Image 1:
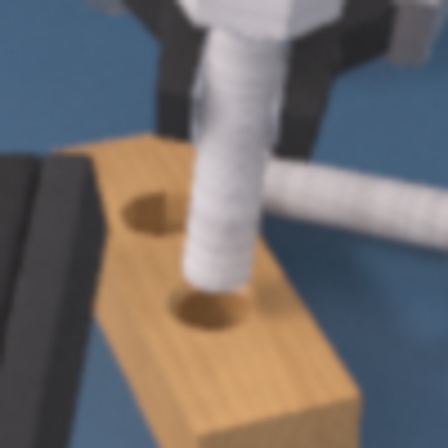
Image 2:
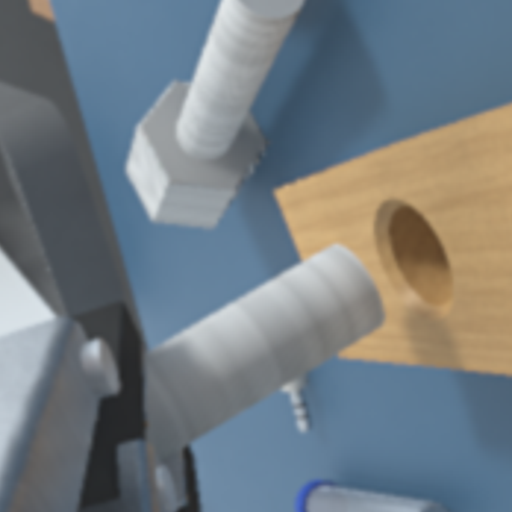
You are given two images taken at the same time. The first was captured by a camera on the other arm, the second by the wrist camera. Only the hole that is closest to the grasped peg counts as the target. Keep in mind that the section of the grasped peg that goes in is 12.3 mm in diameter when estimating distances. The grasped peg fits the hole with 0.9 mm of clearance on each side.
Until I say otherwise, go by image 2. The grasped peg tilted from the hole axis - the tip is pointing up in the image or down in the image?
up

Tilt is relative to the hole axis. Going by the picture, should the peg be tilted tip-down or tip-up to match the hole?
tip-down
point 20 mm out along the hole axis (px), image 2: (284, 318)
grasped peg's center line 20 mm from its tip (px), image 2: (227, 363)
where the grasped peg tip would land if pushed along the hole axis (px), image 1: (217, 307)
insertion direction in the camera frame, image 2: [0.90, -0.41, 0.15]
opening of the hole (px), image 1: (213, 303)
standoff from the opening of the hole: 8 mm
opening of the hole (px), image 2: (412, 260)

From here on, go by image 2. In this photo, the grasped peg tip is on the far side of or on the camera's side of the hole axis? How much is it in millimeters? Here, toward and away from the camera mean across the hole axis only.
2 mm to the far side

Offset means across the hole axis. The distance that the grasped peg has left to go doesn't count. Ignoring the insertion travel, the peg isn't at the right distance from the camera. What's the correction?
Bring it closer to the camera.
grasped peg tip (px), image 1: (217, 271)
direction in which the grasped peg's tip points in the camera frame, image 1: [-0.18, 0.79, 0.58]
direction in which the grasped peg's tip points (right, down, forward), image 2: [0.86, -0.50, 0.08]

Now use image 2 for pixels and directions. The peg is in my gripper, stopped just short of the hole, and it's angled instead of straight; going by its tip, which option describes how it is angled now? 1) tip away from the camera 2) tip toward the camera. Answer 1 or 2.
2

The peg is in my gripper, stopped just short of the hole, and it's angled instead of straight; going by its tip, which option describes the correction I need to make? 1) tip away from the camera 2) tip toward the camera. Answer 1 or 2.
1
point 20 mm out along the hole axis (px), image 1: (211, 214)
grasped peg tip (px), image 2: (355, 286)
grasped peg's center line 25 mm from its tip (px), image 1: (232, 157)
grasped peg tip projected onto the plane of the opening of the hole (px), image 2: (406, 263)

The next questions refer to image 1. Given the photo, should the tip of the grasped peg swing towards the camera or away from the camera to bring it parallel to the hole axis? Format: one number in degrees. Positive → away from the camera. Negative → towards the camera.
-1
